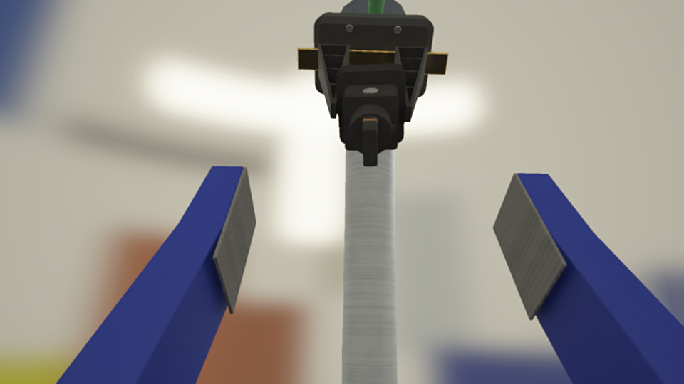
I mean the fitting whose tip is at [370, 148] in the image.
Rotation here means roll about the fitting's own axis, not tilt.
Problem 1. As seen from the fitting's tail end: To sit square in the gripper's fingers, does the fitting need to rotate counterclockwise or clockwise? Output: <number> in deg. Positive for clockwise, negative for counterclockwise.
-4.1
